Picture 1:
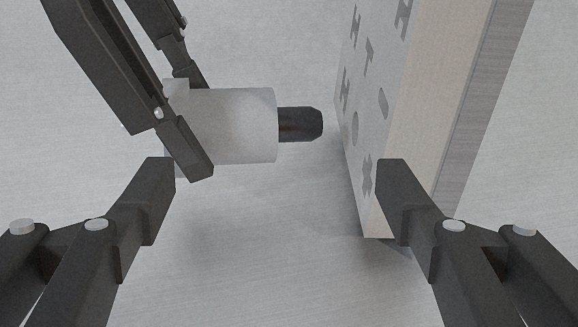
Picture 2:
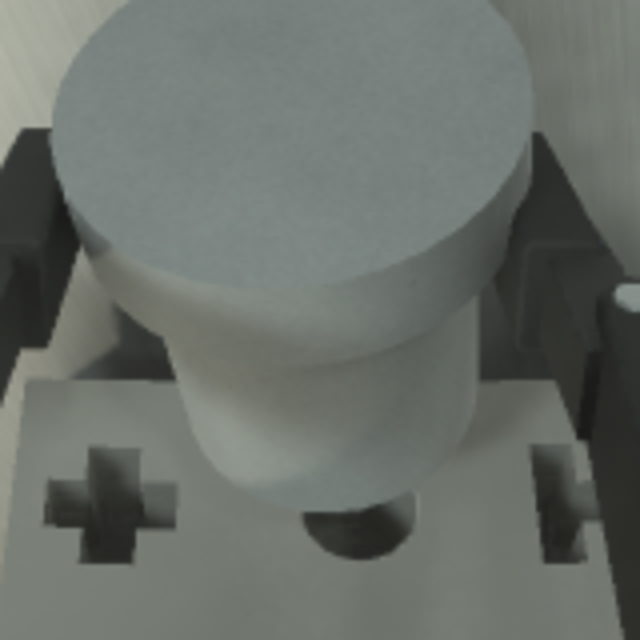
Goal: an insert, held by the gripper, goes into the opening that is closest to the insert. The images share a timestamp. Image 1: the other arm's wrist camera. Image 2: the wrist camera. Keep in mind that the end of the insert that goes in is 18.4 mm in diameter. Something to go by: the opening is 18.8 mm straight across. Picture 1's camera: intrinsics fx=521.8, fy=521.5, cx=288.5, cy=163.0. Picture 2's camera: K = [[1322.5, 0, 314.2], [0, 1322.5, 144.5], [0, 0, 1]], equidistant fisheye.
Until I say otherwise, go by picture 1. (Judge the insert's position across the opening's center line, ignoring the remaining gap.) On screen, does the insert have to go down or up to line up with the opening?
Down
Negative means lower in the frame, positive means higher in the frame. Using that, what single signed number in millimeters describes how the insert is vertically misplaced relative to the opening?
+2.1 mm
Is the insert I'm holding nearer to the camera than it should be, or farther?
It's nearer than it should be.
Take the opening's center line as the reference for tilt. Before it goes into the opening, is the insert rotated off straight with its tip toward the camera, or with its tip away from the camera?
It's rotated with its tip away from the camera.
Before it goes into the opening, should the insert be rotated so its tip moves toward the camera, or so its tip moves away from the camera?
It should be rotated so its tip moves toward the camera.
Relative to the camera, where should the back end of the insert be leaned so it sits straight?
Away from the camera
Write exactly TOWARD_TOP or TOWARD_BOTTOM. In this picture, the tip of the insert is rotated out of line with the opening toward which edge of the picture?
TOWARD_TOP
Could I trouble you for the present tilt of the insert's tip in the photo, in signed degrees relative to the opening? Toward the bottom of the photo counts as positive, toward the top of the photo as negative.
-4°
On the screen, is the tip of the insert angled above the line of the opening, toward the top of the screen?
Yes
